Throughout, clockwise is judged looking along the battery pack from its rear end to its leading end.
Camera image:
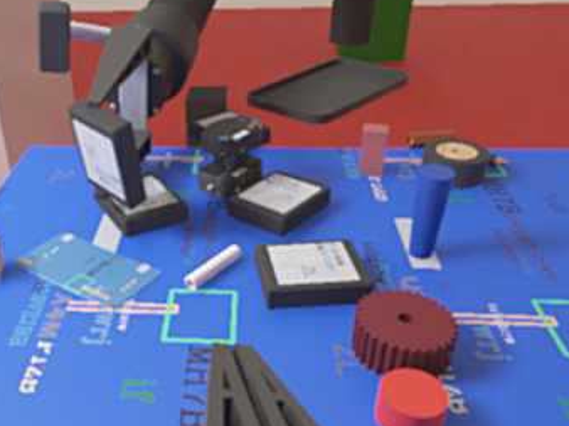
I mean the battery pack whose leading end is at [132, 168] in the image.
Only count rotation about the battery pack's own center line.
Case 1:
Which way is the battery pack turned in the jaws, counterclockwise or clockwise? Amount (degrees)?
12° clockwise
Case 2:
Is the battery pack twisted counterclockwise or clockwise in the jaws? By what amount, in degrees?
12° clockwise
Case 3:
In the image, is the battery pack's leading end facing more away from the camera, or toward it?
toward
